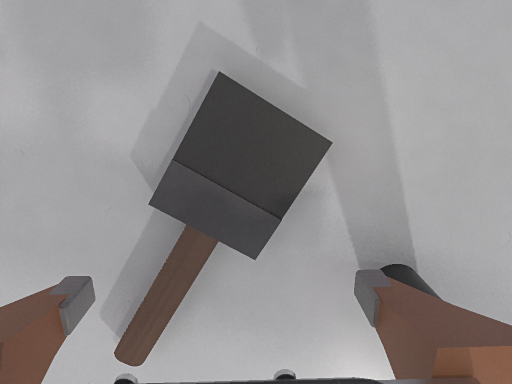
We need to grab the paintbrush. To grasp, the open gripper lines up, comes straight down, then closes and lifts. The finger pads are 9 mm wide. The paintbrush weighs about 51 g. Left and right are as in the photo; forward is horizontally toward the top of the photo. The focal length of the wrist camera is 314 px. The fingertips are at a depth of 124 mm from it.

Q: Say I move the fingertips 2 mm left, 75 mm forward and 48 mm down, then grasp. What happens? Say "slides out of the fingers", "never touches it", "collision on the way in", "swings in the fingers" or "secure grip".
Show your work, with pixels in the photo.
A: Open fingertips: (113, 87) and (331, 85)
Their height above the table: 3 mm
Way in: clear.
The fingers overlap it by 9 mm from their tips.
They meet a corner or a slope.
That's too steep for friction to hold.
Answer: slides out of the fingers
